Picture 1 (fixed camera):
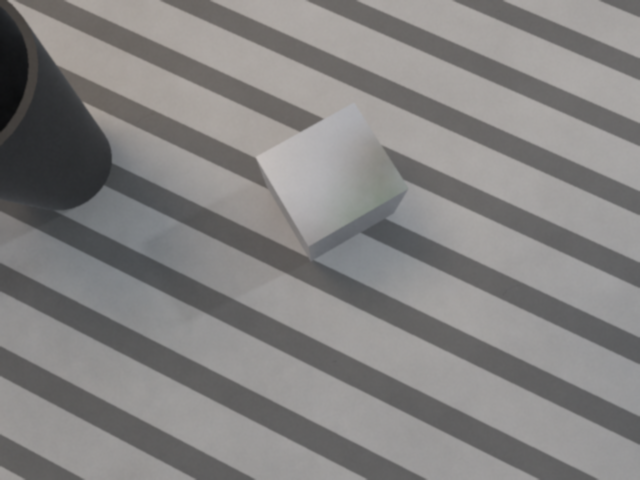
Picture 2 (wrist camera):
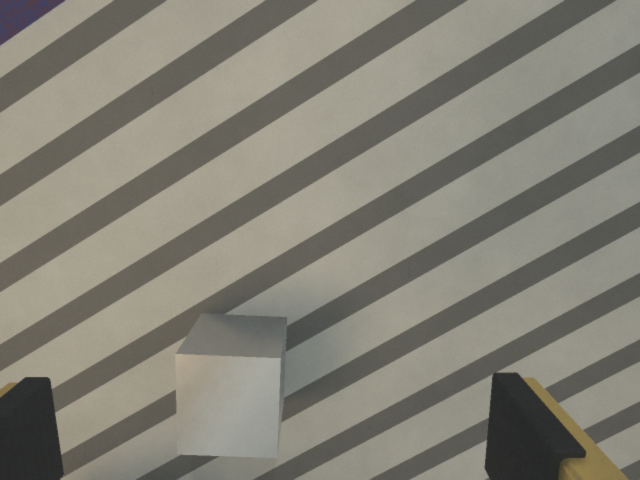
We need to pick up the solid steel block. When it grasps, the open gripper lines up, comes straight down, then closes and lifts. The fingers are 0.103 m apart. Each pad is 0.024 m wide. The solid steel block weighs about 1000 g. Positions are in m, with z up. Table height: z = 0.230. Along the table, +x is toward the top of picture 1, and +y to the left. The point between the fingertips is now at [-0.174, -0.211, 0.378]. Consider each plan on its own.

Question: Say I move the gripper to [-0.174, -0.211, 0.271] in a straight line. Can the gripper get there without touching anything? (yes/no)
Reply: yes

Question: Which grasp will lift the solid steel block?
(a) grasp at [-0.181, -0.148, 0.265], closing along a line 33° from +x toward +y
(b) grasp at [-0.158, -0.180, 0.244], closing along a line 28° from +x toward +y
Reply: (a)

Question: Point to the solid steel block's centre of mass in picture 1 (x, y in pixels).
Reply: [330, 187]

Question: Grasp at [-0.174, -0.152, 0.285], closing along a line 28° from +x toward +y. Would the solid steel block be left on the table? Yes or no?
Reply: Yes

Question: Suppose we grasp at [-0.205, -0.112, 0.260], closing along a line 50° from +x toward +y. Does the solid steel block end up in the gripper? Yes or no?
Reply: No
